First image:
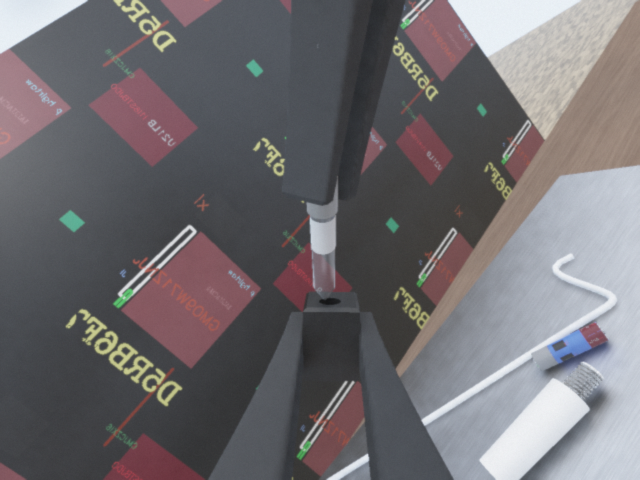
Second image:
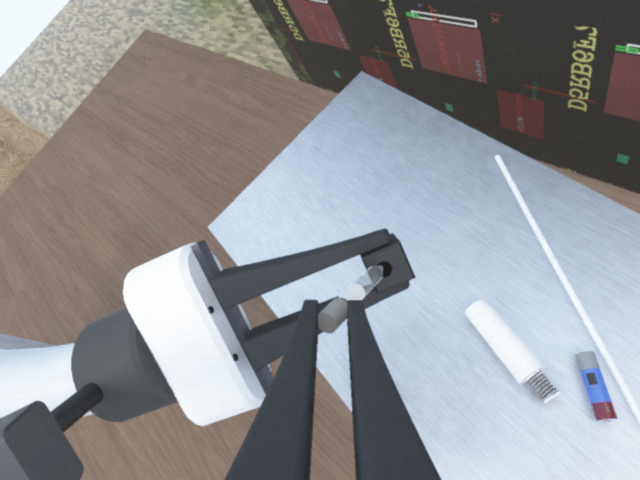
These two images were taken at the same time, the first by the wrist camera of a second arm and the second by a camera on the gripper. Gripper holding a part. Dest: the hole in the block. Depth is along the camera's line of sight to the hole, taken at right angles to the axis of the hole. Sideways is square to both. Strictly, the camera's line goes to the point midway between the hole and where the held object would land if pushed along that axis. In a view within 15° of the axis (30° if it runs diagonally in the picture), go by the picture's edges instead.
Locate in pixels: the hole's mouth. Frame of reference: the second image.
(384, 269)
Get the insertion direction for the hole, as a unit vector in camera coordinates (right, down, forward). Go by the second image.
[0.02, -0.16, 0.99]
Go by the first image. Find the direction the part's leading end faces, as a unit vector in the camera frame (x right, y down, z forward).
[0.01, 0.73, 0.68]
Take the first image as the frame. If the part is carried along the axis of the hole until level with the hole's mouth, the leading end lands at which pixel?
(324, 302)
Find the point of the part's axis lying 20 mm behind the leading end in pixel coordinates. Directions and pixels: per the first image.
(323, 265)
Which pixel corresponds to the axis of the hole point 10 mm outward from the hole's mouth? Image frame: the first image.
(329, 278)
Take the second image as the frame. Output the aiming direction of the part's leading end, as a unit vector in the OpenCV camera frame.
[0.50, -0.35, 0.79]
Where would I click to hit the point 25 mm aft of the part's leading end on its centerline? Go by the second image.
(362, 286)
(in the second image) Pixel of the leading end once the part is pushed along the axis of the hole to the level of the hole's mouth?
(380, 266)
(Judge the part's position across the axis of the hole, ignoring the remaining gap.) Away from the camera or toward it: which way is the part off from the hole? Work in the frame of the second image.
toward
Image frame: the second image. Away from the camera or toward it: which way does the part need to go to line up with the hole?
away
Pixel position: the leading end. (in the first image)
(324, 297)
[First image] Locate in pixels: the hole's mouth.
(329, 301)
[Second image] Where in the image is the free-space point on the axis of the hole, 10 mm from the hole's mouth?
(386, 273)
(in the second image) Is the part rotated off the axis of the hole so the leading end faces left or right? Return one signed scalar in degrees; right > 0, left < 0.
32
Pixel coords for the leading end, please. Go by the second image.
(381, 267)
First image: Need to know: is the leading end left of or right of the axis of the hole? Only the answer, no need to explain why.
Left
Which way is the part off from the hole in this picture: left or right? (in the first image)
left
